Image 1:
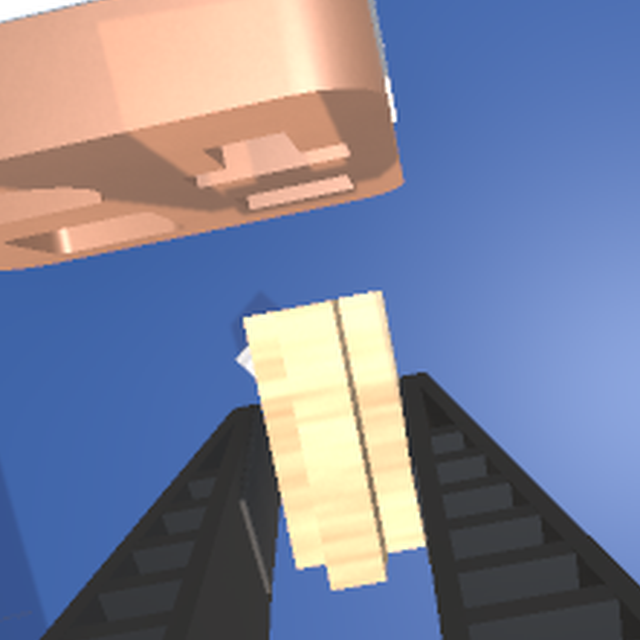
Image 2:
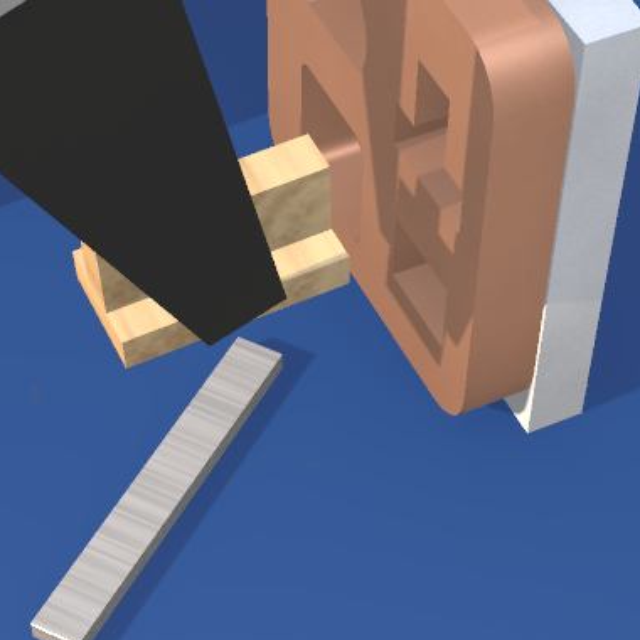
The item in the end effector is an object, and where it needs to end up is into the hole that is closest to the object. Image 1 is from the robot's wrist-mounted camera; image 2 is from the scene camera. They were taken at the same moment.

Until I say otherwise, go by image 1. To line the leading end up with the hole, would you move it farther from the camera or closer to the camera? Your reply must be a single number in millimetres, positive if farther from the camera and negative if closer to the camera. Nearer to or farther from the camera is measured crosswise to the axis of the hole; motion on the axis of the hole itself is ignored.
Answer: -3
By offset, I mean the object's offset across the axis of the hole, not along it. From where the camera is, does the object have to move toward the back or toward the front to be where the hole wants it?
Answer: front
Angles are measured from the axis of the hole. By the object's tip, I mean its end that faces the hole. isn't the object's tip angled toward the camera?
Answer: yes
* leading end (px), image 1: (309, 304)
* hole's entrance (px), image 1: (259, 157)
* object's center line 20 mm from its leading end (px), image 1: (334, 426)
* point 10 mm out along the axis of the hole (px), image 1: (272, 222)
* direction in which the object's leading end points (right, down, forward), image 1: [-0.19, -0.97, -0.16]
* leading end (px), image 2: (320, 195)
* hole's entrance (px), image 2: (429, 135)
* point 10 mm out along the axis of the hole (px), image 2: (380, 151)
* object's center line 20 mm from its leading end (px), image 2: (218, 233)
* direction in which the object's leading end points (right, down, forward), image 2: [0.90, -0.37, 0.22]
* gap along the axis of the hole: 23 mm
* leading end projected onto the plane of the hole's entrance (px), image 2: (436, 157)
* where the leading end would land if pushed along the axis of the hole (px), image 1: (280, 157)
